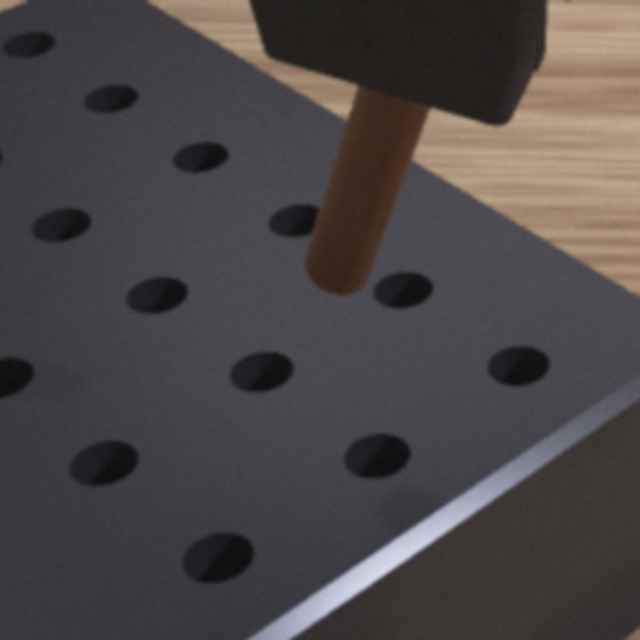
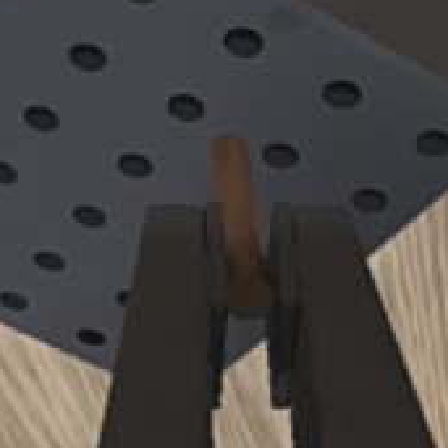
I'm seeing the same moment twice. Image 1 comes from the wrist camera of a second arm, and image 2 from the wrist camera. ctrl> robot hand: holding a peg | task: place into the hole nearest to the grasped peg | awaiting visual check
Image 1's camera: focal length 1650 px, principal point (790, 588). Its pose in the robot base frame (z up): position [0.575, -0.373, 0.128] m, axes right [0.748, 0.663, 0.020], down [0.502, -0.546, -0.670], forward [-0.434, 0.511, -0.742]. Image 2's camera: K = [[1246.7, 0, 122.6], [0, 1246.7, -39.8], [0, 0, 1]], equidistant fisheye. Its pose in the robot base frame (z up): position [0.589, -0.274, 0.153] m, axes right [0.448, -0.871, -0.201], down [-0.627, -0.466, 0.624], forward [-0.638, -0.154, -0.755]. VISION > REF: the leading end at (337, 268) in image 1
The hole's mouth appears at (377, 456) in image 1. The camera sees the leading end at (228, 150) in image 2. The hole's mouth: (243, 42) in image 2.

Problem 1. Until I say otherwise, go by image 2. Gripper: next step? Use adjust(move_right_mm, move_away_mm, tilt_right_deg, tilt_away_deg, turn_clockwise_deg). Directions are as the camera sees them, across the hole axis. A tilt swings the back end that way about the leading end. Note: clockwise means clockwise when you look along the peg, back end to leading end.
adjust(-0.8, 0.8, -7, 27, 0)
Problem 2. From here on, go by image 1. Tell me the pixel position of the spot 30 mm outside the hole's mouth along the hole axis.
(307, 149)
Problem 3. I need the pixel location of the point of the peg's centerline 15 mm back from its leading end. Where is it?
(378, 145)
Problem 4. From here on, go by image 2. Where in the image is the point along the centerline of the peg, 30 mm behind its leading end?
(243, 261)
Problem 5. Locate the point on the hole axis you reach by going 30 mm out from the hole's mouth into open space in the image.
(209, 213)
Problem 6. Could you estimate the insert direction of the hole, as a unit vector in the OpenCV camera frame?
[0.20, -0.62, 0.75]
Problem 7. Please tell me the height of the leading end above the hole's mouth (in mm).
20 mm
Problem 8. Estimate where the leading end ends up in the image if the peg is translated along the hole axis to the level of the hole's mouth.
(249, 39)
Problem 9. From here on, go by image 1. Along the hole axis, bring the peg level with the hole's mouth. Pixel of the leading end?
(381, 464)
